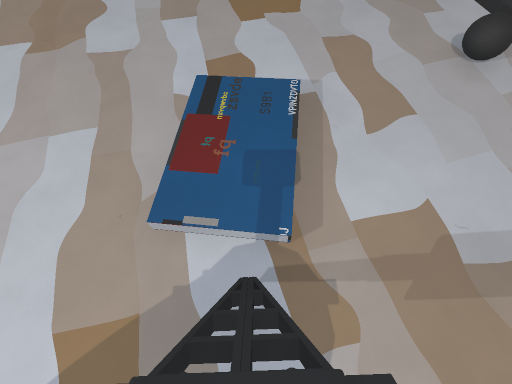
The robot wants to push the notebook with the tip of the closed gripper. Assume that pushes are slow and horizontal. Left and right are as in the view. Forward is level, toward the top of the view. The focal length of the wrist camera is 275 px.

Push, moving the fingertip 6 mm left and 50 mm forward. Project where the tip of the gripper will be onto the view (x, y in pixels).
(241, 209)

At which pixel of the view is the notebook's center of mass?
(235, 145)

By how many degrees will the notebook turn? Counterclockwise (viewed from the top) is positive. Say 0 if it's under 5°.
0
